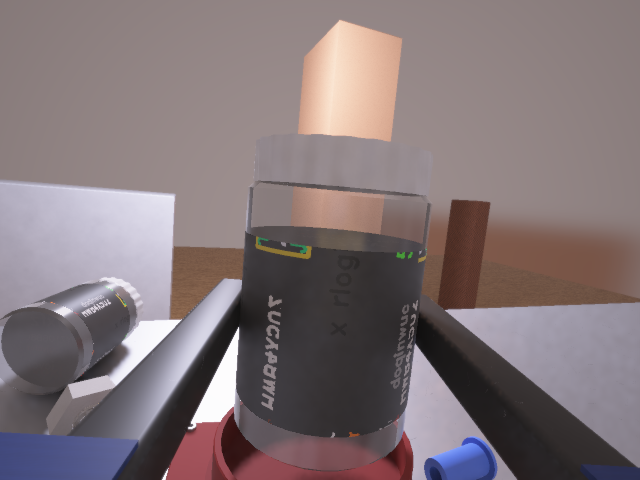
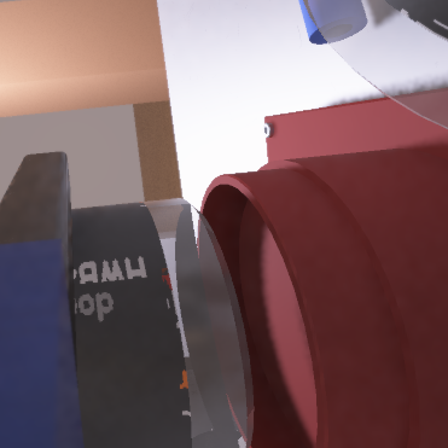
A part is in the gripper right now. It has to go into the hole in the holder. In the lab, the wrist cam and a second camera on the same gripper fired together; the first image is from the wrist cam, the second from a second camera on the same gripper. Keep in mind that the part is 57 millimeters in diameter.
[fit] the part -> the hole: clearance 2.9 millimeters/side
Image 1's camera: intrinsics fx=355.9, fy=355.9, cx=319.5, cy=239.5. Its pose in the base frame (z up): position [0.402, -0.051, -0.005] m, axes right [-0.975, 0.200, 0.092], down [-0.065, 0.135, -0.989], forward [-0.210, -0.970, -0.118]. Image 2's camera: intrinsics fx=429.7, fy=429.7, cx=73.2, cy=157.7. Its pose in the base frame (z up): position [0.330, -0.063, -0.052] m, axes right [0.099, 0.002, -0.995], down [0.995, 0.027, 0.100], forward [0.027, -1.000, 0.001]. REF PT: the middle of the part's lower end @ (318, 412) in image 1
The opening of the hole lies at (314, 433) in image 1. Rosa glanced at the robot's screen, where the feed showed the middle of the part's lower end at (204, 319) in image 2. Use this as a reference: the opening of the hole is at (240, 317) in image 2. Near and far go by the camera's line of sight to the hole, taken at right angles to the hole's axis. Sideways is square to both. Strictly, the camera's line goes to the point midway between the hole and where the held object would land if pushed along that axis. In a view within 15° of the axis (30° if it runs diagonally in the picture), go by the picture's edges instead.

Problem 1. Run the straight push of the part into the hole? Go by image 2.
Yes. It's lined up and straight, so guide it straight in.
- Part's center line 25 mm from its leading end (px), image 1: (325, 342)
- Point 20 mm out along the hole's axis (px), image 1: (319, 379)
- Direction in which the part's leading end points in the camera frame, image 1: [-0.09, 0.99, 0.12]
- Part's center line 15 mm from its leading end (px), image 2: (140, 326)
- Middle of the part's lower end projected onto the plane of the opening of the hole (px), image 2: (241, 316)
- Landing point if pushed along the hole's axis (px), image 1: (316, 435)
